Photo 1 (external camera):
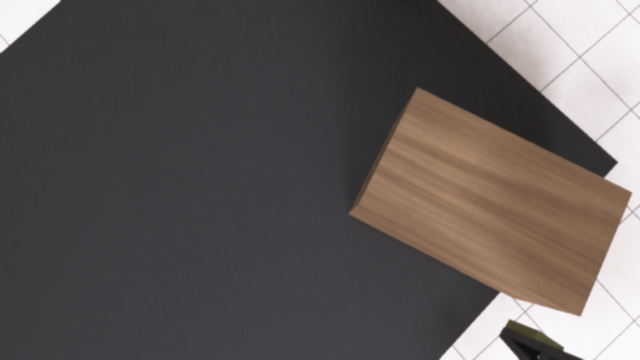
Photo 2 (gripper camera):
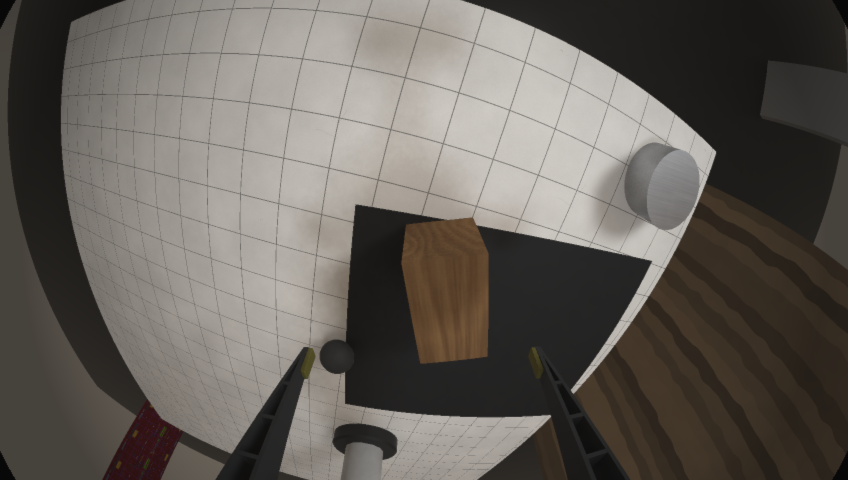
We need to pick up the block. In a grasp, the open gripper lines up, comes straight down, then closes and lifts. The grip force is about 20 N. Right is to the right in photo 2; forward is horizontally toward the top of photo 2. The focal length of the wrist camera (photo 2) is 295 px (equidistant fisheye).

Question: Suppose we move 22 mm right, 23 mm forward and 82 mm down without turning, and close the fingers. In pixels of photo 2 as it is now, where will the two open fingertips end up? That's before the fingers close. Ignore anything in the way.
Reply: (375, 238) and (530, 238)

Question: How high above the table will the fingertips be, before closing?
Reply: 12 mm

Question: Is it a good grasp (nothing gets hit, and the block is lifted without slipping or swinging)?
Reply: Yes.

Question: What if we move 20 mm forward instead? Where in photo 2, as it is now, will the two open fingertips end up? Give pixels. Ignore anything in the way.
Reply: (305, 322) and (538, 322)

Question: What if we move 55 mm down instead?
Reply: (338, 289) and (504, 289)

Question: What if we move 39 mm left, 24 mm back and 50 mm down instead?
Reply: (290, 319) and (443, 324)

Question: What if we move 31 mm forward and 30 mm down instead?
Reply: (319, 269) and (524, 268)

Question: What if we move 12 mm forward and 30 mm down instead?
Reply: (324, 297) and (518, 297)

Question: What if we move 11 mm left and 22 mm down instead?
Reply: (307, 322) and (499, 324)

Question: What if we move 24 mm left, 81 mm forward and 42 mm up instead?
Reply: (152, 245) and (554, 247)

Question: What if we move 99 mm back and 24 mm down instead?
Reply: (353, 413) and (491, 412)
